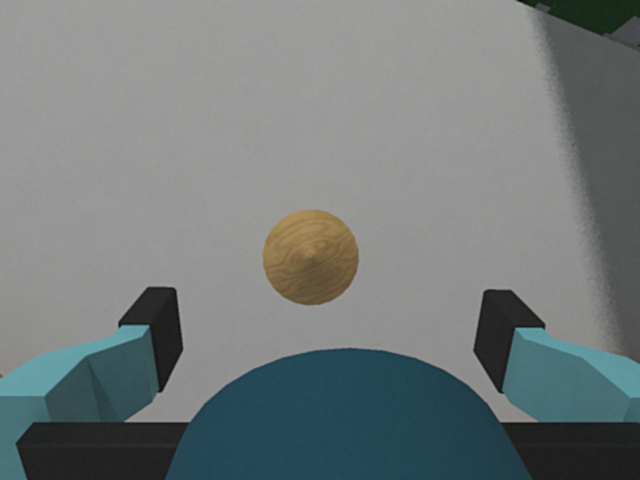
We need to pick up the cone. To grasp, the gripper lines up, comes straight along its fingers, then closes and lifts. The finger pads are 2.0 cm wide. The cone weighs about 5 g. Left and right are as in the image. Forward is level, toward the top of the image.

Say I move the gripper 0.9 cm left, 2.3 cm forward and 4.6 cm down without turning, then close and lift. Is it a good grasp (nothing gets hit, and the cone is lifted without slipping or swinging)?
No

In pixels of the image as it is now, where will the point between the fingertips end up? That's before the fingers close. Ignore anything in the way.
[304, 254]

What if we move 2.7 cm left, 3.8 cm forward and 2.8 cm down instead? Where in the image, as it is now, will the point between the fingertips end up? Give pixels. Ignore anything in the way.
[258, 213]

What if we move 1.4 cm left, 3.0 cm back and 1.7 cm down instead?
[287, 403]
